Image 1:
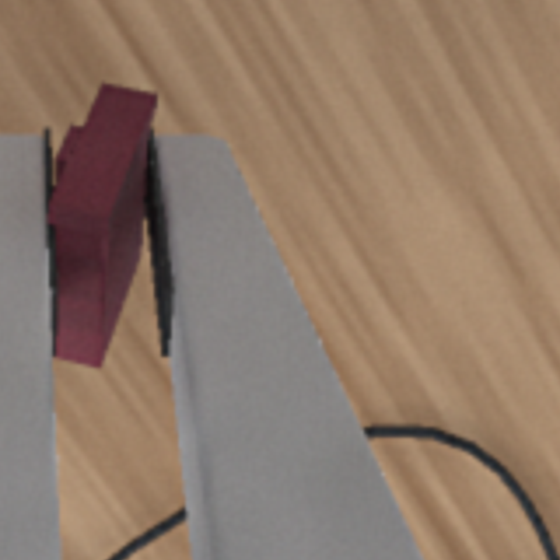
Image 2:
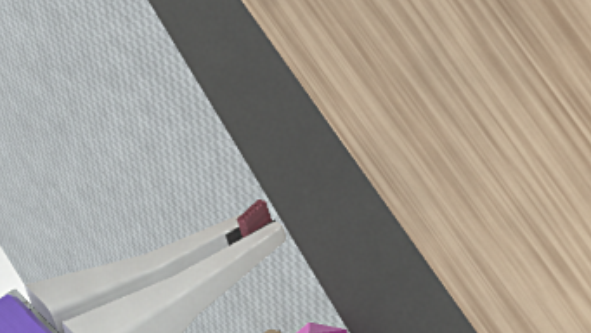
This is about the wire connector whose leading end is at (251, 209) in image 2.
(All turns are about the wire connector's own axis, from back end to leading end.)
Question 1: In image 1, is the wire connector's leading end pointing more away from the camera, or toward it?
Away

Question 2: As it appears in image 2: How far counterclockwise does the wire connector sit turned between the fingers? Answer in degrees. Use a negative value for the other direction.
18

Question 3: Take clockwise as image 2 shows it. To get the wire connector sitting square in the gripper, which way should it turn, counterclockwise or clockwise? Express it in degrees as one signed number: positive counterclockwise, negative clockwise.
-18

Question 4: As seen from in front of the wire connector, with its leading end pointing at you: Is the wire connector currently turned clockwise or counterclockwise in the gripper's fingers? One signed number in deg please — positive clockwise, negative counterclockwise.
-18
